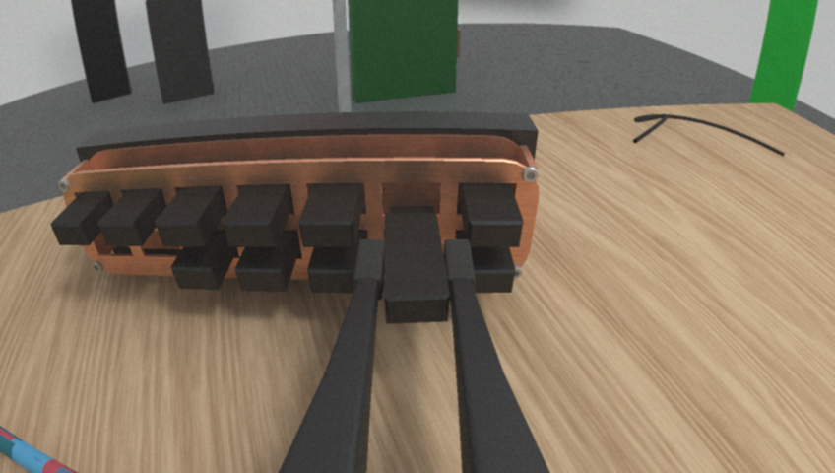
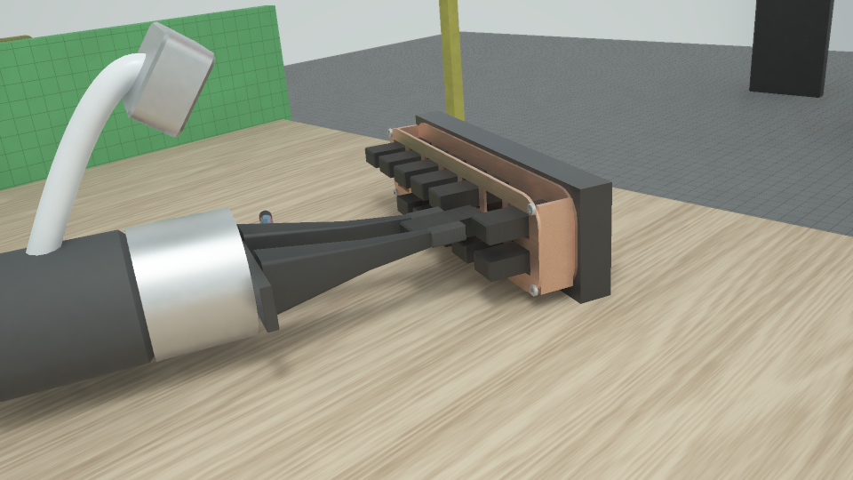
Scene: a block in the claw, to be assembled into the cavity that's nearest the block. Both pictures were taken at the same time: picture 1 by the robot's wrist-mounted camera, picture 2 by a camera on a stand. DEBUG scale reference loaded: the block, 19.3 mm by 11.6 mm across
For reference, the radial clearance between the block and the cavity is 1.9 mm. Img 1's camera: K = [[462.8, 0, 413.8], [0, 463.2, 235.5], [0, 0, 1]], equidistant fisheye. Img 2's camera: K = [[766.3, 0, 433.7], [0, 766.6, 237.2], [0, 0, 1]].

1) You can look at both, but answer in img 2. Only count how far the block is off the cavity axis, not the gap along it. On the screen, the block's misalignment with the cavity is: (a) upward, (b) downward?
(b) downward

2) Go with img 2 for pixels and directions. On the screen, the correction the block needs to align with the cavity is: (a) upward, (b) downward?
(a) upward

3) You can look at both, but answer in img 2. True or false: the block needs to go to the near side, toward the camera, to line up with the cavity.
True

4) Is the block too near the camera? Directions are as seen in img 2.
No

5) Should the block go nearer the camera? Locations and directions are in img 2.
Yes
